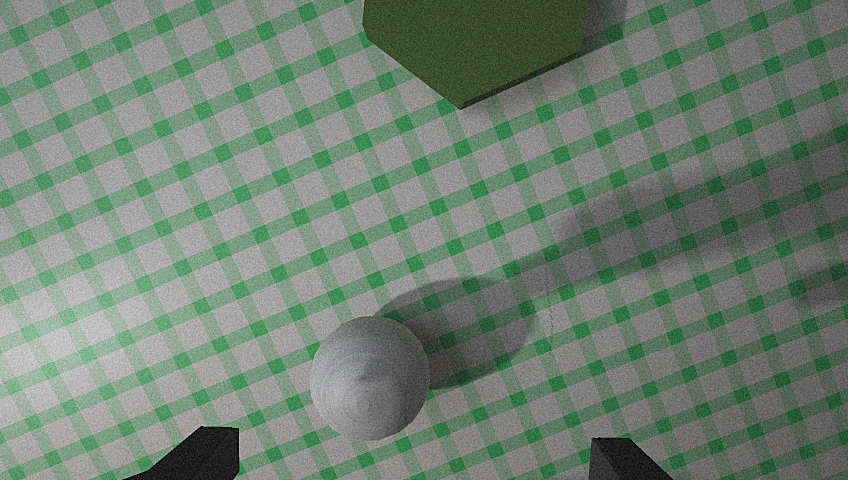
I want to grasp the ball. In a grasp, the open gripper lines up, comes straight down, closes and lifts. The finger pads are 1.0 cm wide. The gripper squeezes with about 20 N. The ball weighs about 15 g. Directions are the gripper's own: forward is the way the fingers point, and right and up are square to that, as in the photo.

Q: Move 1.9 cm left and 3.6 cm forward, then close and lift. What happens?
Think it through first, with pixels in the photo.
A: Open fingertips: [228, 373] and [480, 381]
Their height above the table: 2.2 cm
Way in: clear.
The fingers overlap it by 1.5 cm from their tips.
Width at the pads: 3.5 cm
Once gripped, the pads press on it about 10° from head-on.
Weight: about 15 g
Center of mass: [370, 375], 0.1 cm horizontally from the middle of where it's gripped
The pads can hold that.
Answer: It's held firmly, and lifts cleanly.
